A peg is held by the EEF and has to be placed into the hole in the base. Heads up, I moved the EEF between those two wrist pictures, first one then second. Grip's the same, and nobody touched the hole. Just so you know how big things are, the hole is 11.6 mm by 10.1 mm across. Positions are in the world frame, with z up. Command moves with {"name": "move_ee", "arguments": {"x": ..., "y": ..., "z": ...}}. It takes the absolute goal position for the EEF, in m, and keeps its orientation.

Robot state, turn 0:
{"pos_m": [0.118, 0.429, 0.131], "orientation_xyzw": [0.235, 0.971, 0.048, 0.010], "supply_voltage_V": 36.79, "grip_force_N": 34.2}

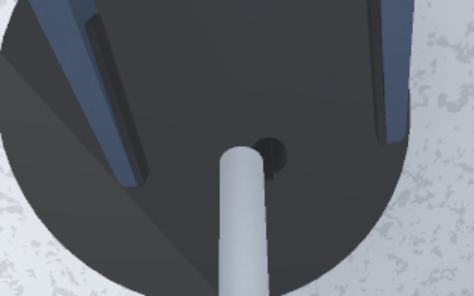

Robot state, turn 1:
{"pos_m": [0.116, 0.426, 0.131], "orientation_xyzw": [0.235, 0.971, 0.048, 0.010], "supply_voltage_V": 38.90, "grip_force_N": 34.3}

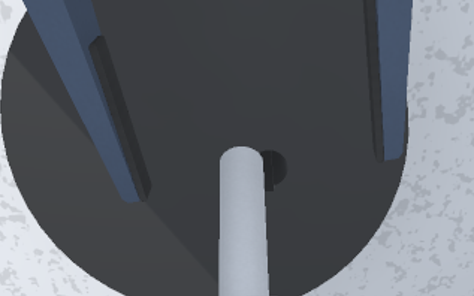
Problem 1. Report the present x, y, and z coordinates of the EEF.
[0.116, 0.426, 0.131]
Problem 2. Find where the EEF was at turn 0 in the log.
[0.118, 0.429, 0.131]
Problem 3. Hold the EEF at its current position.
{"name": "move_ee", "arguments": {"x": 0.116, "y": 0.426, "z": 0.131}}
